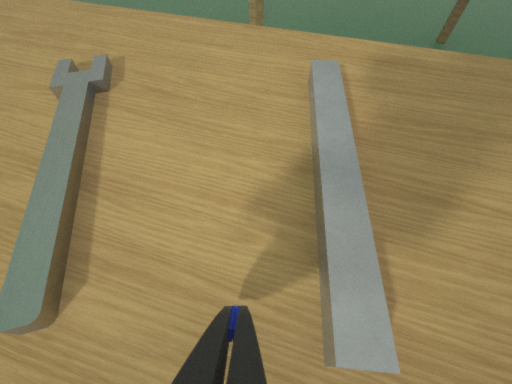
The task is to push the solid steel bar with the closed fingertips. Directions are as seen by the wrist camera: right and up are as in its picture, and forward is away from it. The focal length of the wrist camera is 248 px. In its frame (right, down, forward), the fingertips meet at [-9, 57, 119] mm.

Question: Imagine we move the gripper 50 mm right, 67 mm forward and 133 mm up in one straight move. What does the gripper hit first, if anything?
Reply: Nothing
